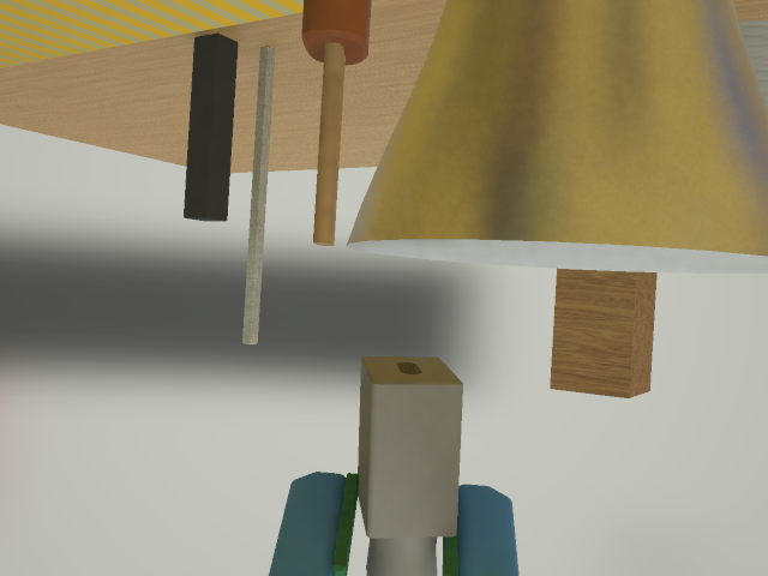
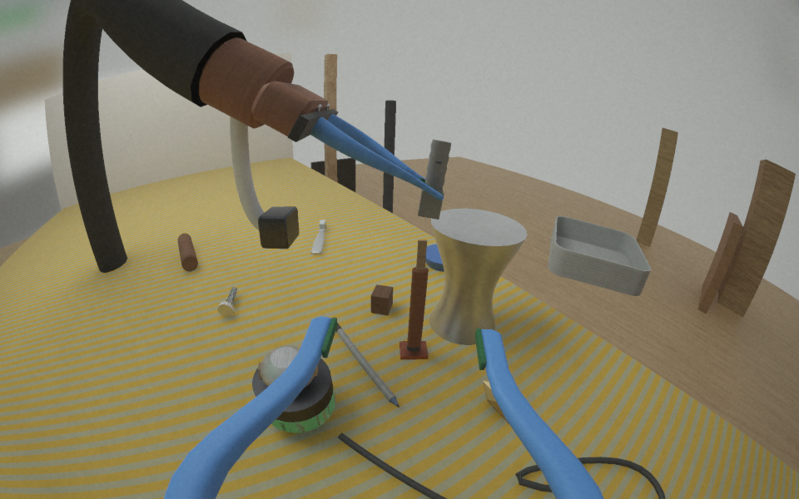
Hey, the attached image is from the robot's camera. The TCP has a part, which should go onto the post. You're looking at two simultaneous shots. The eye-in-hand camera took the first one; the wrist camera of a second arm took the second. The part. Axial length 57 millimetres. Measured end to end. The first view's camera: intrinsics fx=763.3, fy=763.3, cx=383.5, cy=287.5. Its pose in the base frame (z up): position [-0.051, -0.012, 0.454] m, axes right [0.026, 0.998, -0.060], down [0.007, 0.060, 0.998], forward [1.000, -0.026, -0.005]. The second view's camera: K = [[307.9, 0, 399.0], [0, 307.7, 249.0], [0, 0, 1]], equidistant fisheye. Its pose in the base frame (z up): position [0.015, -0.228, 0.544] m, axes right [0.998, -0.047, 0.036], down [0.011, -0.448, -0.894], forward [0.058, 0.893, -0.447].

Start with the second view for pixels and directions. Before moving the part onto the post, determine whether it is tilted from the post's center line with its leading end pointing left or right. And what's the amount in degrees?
6 deg left
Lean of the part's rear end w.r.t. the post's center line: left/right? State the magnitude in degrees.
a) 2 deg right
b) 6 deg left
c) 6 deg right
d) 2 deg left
c
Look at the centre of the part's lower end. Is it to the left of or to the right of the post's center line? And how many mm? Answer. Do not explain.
3 mm right
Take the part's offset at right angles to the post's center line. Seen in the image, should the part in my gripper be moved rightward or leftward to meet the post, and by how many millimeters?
Leftward, 3 mm
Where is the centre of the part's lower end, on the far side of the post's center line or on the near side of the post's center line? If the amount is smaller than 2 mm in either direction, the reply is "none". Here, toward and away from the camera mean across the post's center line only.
far side
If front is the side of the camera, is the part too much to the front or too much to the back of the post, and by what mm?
Too much to the back, 12 mm.
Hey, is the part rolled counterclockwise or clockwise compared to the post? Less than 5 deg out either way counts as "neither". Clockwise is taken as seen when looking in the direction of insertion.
clockwise
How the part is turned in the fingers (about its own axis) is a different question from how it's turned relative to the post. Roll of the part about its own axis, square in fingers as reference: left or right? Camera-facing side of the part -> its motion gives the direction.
left
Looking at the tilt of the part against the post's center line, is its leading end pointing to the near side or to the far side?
near side
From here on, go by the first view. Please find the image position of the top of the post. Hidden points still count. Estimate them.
(323,244)
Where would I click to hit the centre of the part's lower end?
(408,368)
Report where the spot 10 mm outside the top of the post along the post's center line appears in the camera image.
(319,322)
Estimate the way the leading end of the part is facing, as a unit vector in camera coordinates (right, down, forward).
[0.03, -0.99, -0.10]
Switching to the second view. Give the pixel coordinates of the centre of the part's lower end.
(428,215)
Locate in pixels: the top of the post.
(422,240)
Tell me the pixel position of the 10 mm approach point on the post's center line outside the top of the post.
(423,228)
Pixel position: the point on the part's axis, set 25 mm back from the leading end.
(434,183)
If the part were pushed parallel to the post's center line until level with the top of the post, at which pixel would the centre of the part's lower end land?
(426,234)
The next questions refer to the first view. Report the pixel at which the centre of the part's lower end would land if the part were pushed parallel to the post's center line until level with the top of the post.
(415,251)
